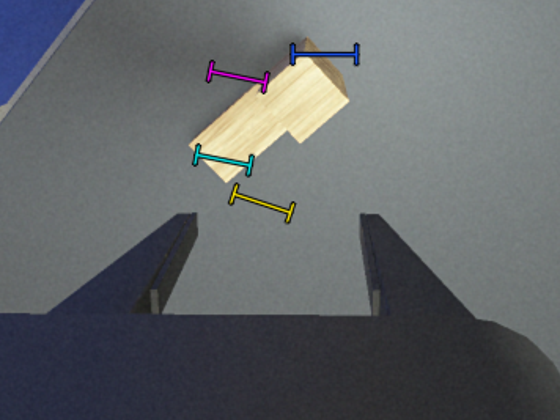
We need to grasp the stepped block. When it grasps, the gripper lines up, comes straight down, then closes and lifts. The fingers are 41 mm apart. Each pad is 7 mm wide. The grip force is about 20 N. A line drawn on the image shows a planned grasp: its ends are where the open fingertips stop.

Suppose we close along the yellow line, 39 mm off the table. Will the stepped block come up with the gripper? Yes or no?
No
